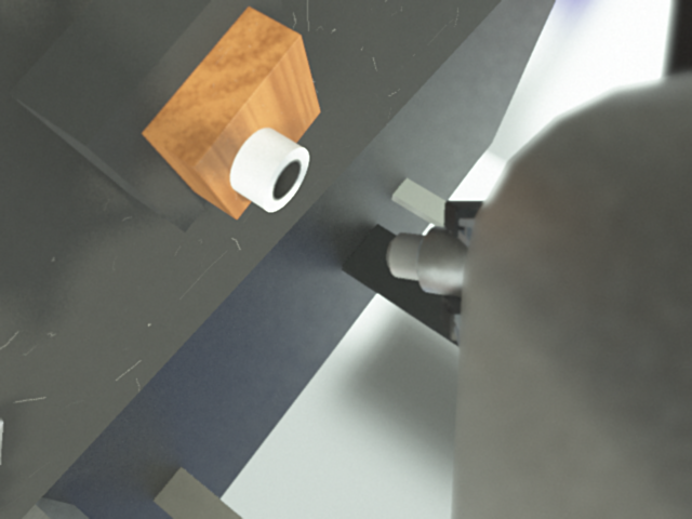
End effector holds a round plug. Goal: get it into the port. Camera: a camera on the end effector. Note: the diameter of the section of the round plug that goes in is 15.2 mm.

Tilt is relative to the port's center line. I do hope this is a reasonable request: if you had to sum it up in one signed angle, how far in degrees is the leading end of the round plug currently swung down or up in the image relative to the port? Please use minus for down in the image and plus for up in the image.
-22.0°
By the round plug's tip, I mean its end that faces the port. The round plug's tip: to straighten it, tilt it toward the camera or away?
Toward, by 19.7°.
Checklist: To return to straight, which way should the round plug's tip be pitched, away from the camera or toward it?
The tip should be pitched 19.7° toward the camera.
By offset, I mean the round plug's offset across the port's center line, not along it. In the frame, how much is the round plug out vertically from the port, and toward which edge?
1.7 mm, toward the bottom edge
